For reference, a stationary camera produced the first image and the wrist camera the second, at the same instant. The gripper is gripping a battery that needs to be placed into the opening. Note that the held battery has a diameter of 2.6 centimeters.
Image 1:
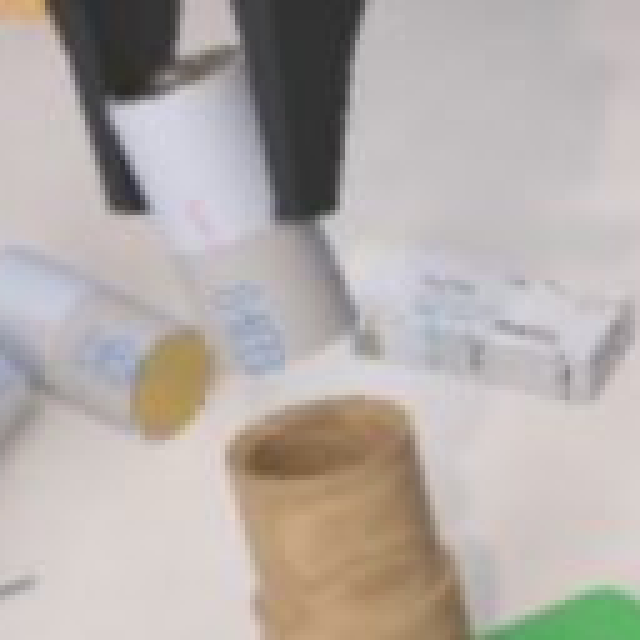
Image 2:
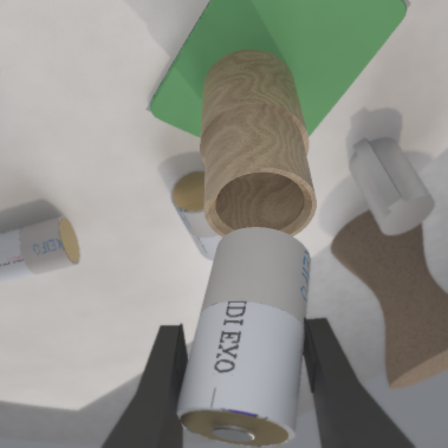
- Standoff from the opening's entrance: 18.3 mm
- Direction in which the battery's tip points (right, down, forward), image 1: [0.31, 0.83, 0.47]
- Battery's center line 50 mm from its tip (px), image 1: (175, 74)
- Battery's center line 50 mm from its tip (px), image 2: (233, 430)
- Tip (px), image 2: (263, 257)

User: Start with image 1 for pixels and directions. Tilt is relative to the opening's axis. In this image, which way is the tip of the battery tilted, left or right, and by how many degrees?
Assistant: Right, 9 degrees

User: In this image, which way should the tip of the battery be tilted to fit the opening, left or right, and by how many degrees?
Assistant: Left, 9 degrees

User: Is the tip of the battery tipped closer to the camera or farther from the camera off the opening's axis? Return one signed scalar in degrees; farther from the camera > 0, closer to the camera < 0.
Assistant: -7
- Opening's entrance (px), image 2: (260, 209)
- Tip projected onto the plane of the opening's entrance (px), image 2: (258, 209)
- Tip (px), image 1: (292, 343)
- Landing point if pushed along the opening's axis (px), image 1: (315, 438)
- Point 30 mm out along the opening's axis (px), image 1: (279, 282)
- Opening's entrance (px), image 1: (318, 438)
